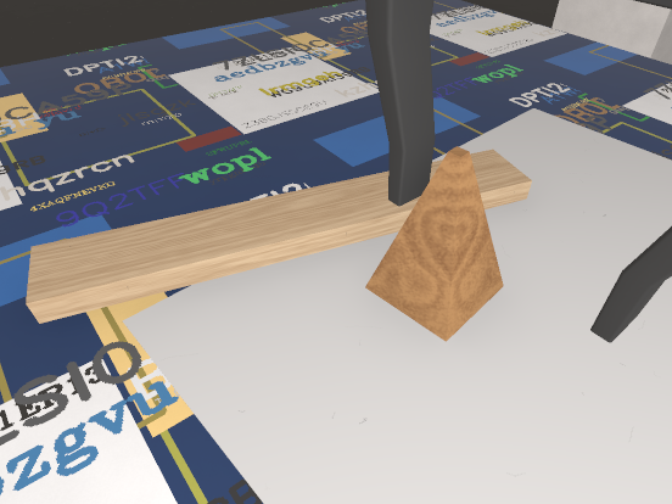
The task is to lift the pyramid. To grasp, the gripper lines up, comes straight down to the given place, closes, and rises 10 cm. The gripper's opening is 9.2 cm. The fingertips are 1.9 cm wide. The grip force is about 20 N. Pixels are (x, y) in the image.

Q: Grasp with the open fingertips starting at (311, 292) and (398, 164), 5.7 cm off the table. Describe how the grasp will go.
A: The fingers miss it, and close on air.
